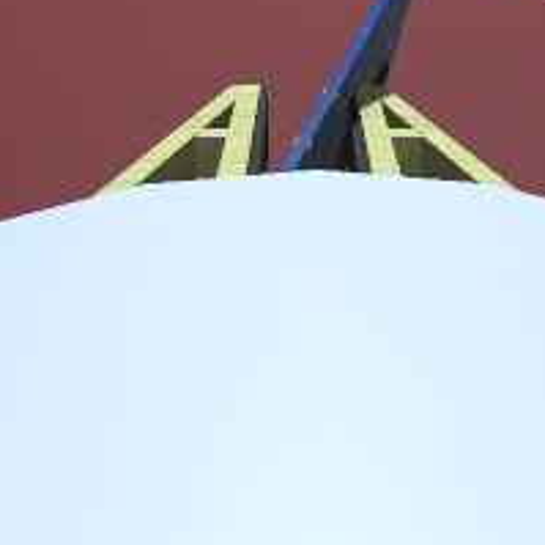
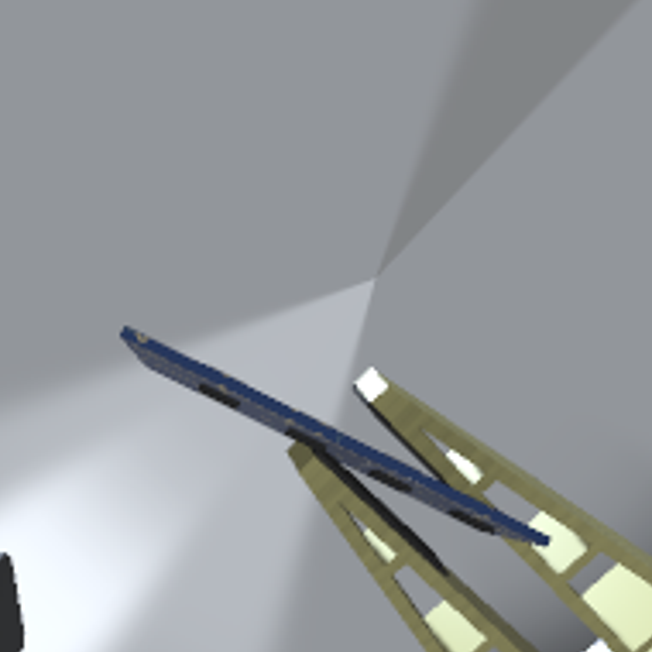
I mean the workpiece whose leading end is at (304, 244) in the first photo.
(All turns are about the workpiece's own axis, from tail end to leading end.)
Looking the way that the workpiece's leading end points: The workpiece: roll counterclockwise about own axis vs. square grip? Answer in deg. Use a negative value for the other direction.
-20
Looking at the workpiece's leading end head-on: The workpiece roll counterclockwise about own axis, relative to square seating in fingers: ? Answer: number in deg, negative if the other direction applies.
20
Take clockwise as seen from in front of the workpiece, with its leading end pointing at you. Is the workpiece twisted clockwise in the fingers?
no
